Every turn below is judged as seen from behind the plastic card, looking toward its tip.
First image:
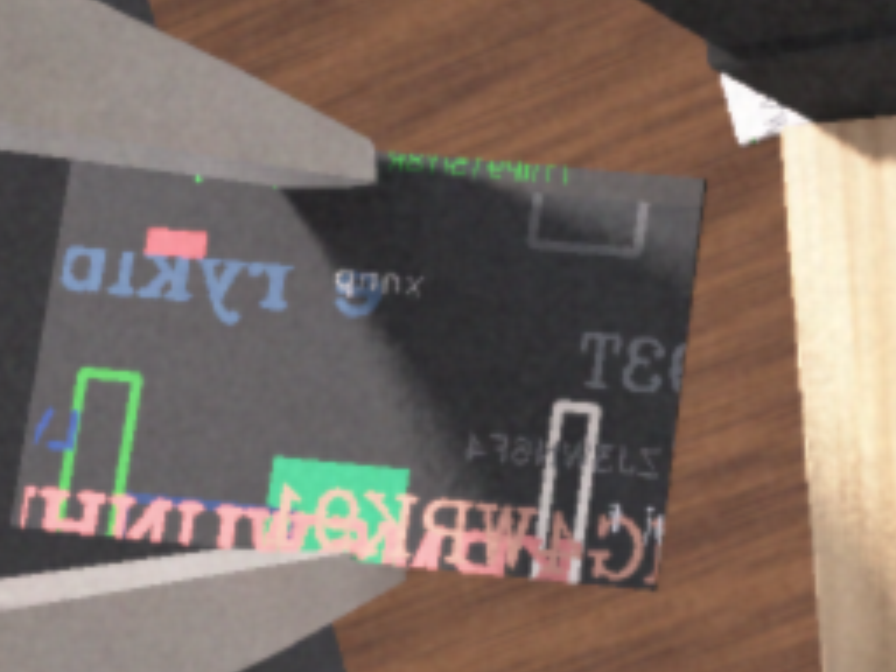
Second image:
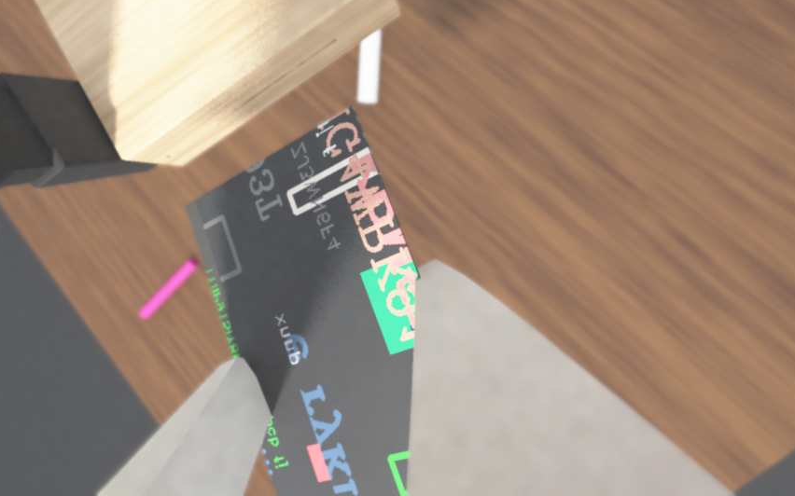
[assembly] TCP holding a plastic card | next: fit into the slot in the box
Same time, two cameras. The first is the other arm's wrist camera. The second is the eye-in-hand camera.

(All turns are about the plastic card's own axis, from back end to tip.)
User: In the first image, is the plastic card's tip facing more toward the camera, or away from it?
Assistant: Toward

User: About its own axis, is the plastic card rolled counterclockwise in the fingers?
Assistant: Yes
